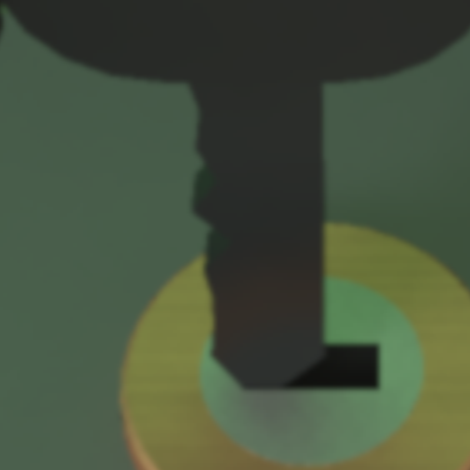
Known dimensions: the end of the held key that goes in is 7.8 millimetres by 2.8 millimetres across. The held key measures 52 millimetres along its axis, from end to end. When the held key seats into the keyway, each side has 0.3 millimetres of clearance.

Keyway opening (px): (311, 366)
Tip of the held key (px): (261, 368)
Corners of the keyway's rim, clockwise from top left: (245, 343), (380, 343), (380, 389), (241, 389)
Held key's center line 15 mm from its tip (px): (255, 199)
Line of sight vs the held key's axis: 38°
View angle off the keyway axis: 38°

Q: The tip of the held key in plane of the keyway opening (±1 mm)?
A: Yes
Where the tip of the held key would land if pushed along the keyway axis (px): (261, 370)

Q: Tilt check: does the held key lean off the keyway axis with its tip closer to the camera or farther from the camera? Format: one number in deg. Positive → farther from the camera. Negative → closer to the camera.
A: 0
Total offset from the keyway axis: 3.1 mm
